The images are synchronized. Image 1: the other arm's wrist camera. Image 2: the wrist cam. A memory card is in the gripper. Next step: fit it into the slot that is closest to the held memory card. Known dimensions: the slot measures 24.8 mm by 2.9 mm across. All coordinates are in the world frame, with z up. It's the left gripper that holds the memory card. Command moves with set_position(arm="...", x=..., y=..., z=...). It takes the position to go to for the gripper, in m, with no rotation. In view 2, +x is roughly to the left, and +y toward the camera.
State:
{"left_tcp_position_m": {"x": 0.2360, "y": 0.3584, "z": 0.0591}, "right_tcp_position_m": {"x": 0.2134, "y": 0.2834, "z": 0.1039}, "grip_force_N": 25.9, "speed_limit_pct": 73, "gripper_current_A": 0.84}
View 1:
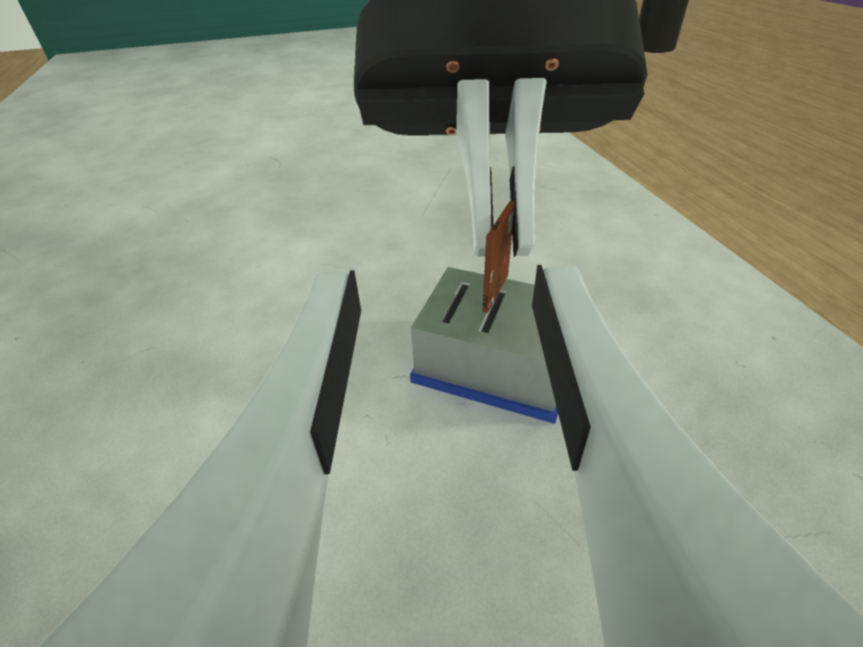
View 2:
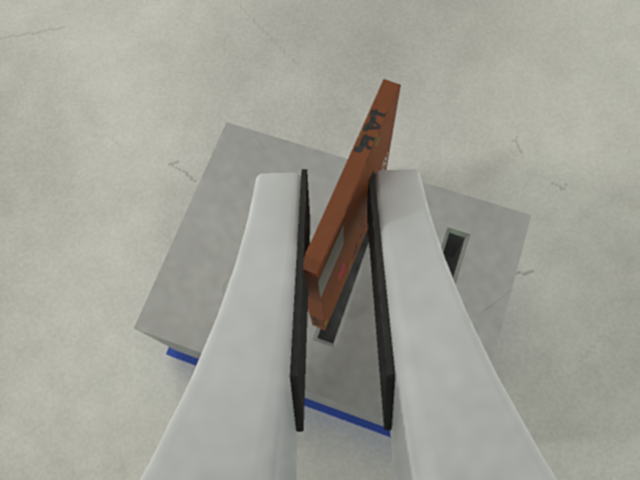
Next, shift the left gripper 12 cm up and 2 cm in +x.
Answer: set_position(arm="left", x=0.2560, y=0.3584, z=0.1791)
